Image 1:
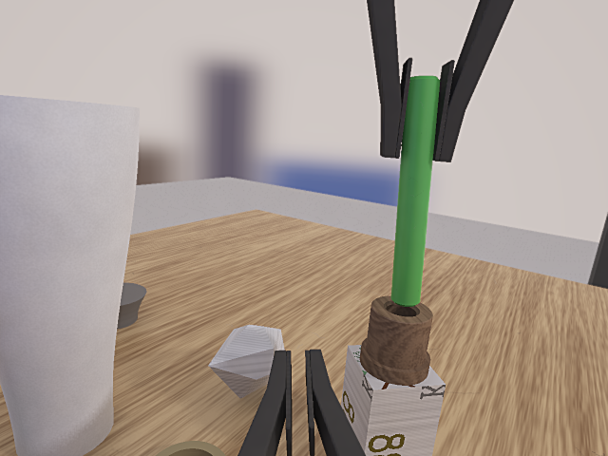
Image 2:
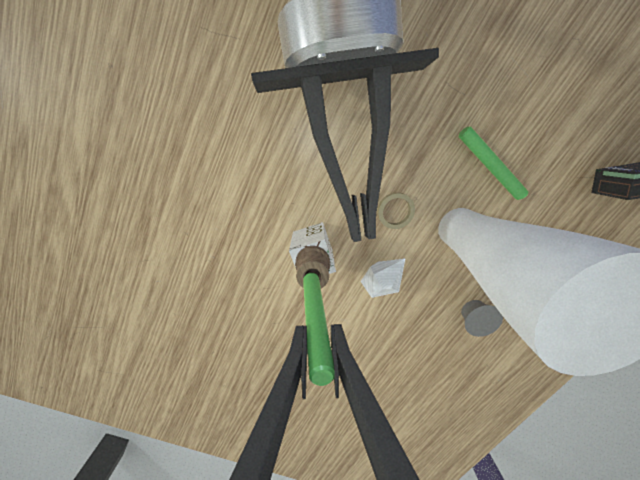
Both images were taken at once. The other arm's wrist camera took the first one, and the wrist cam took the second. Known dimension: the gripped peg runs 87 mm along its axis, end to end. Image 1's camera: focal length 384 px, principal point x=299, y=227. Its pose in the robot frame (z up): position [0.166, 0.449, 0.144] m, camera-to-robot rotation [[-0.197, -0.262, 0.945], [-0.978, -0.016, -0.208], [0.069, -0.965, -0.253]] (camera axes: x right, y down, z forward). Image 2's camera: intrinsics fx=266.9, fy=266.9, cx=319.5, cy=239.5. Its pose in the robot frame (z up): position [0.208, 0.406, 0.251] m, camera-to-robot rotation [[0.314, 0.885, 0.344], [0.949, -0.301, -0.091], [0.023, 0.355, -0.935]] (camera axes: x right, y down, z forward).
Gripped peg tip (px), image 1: x=405, y=301
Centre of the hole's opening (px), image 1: x=401, y=308
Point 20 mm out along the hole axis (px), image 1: x=408, y=262
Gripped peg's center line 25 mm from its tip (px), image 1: x=409, y=244
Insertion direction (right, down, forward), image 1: [-0.07, 0.96, 0.25]
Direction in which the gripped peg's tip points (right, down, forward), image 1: [-0.01, 0.97, 0.25]
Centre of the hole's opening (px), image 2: x=312, y=276
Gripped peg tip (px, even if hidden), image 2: x=311, y=279
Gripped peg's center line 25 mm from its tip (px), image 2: x=313, y=298
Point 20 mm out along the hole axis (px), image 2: x=312, y=290
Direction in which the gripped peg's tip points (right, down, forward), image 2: [-0.09, -0.35, 0.93]
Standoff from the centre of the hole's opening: 2.5 mm
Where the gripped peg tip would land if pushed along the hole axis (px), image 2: x=311, y=277
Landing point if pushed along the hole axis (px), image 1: x=404, y=307

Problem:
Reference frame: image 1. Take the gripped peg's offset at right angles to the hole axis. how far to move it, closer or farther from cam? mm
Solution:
closer, 1.3 mm

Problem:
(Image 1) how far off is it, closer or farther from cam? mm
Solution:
farther, 1.3 mm

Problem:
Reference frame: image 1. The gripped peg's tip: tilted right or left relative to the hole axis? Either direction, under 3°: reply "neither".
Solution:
Right

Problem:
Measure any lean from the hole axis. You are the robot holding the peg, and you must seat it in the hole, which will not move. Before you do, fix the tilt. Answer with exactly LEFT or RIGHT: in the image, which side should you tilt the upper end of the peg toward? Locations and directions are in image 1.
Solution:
RIGHT

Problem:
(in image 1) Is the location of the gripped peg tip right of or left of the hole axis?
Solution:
Right

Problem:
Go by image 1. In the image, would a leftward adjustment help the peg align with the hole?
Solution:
Yes

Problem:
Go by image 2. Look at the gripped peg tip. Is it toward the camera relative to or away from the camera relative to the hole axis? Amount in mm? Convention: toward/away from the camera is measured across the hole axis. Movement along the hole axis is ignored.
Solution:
1.1 mm away
